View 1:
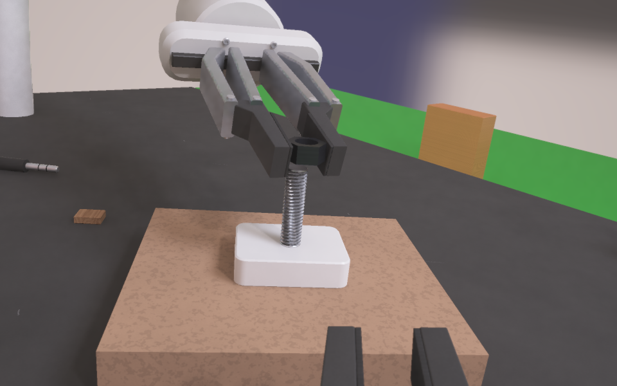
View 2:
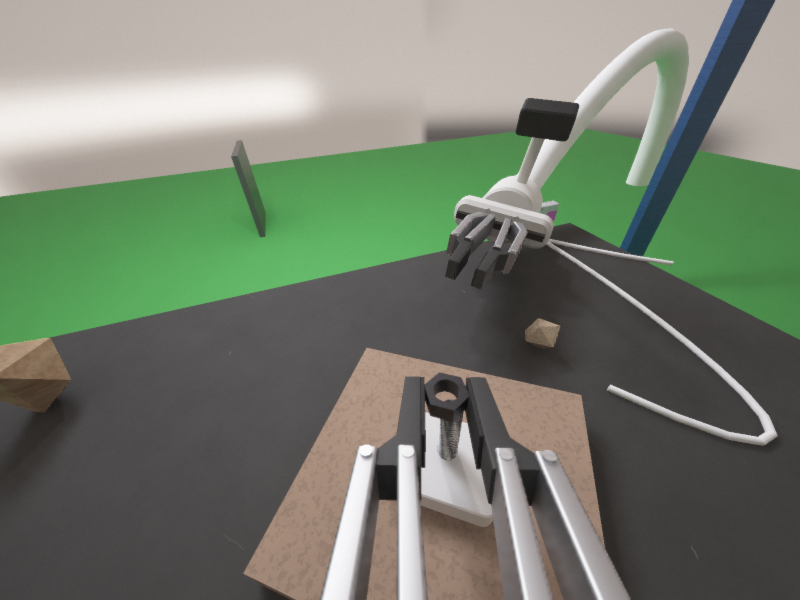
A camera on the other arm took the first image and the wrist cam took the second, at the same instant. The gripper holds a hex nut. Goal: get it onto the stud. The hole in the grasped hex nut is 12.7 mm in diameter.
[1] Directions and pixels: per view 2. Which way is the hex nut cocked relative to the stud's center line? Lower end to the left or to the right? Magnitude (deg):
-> 0.0°

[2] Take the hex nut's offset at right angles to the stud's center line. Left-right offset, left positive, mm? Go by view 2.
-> 4 mm

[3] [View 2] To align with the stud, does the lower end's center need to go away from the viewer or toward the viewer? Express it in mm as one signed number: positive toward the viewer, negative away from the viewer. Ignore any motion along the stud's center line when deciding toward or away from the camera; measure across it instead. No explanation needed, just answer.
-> 0
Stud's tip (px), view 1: (297, 167)
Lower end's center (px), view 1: (304, 160)
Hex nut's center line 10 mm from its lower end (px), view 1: (306, 142)
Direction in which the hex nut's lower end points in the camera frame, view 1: [-0.10, 0.94, 0.34]
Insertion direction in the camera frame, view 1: [-0.10, 0.94, 0.34]
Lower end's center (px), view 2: (445, 402)
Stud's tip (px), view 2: (451, 408)
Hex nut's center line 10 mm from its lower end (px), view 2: (446, 390)
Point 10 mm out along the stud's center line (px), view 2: (453, 397)
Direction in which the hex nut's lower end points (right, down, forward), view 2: [0.04, 0.78, 0.62]
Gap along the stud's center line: 4 mm
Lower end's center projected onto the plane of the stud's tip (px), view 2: (444, 407)
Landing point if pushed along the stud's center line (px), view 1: (303, 167)
